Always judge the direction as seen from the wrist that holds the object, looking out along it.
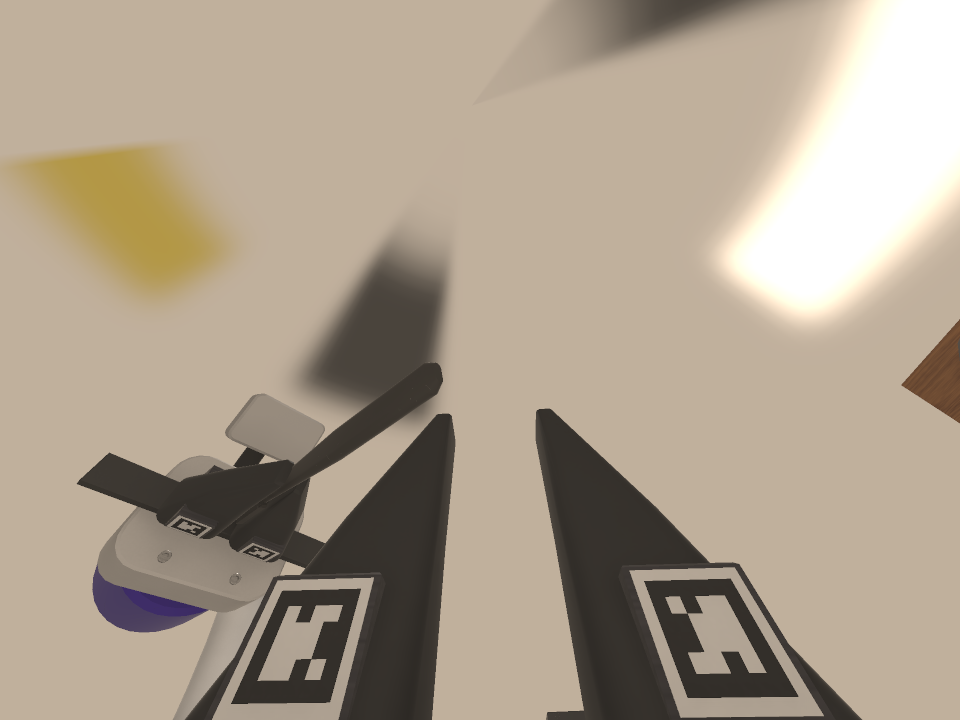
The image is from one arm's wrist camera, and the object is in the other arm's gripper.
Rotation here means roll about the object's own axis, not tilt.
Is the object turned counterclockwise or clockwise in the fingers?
Clockwise

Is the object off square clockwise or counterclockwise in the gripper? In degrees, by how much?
18° clockwise

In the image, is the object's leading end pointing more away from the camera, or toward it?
Toward
